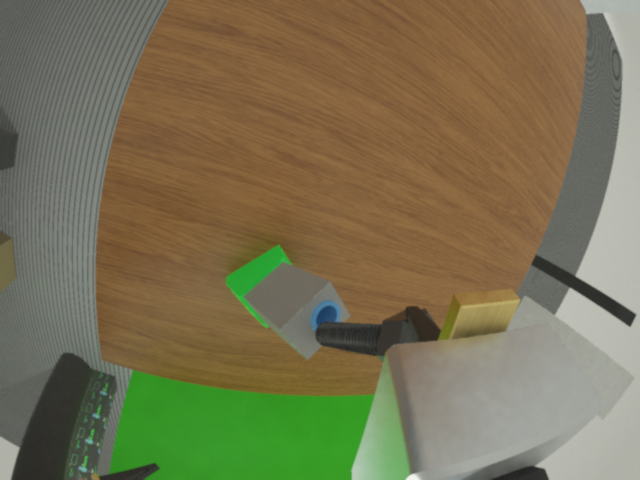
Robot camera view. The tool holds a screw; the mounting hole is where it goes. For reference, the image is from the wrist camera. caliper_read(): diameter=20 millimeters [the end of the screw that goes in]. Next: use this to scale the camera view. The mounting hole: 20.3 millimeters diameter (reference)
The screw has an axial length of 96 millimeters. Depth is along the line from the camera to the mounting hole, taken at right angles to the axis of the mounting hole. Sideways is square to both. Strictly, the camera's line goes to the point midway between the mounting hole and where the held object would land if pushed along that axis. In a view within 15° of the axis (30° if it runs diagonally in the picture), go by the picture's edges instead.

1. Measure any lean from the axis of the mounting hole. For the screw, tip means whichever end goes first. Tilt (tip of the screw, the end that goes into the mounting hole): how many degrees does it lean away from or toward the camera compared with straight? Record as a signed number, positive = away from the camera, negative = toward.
17°
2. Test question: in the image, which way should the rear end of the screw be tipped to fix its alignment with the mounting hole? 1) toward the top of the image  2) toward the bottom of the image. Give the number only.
2
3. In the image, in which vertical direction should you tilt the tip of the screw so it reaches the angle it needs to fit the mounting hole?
Up
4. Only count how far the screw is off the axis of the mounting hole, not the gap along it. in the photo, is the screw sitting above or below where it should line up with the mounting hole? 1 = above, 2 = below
2
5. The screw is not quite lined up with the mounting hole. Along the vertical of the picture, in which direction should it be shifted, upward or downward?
Upward
